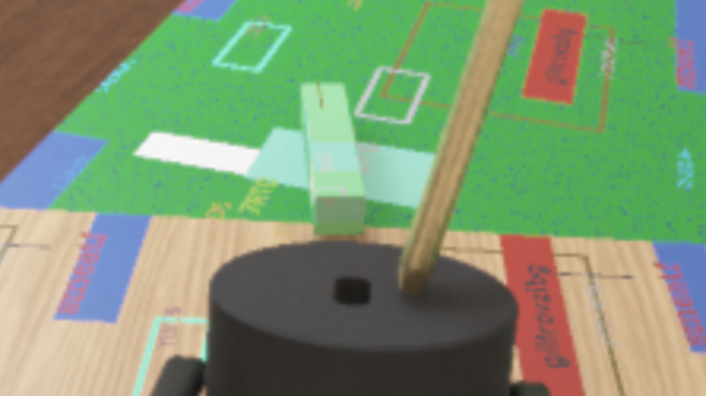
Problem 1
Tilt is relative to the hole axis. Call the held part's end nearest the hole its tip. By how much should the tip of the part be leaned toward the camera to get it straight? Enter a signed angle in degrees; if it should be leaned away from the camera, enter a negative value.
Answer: -14°
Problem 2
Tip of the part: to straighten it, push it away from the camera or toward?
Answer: Away
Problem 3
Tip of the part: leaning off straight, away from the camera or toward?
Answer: Toward
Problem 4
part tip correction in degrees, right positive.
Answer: 14
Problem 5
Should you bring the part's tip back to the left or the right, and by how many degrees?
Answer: The right, 14°
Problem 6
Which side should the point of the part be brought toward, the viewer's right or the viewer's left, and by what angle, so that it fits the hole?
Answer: The viewer's right, 14°
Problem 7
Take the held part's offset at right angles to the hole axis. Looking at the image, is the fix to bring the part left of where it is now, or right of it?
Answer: The fix is to bring it left.
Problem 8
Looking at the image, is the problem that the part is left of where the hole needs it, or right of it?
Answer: It's right of it.
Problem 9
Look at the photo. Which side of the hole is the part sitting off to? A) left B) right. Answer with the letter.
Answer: B
